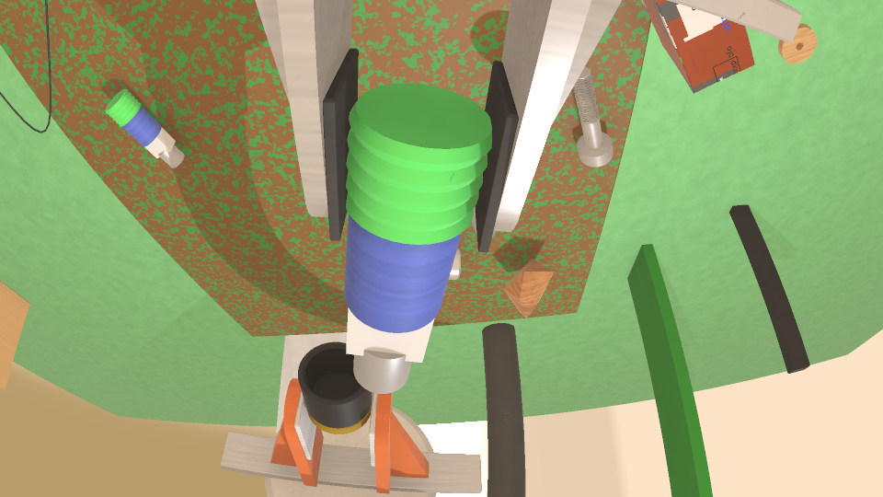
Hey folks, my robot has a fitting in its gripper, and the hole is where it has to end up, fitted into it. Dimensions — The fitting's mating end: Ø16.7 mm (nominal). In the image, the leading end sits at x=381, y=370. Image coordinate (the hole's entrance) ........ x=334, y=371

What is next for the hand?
Tilt the fitting's tail end 4° to the left, pivoting on its leading end. Move the fitting 14 mm to the left and 5 mm away from the viewer. Then guide it straight in.
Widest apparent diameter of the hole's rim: 59 px
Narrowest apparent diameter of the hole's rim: 50 px
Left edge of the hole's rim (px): x=304, y=373
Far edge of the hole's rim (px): x=333, y=347
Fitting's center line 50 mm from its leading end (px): x=400, y=251
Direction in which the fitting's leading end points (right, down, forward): [-0.18, 0.72, 0.67]
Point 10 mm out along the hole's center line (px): x=331, y=354
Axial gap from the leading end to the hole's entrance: 8 mm
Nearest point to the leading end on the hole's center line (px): x=332, y=358
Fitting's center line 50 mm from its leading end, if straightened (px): x=382, y=250
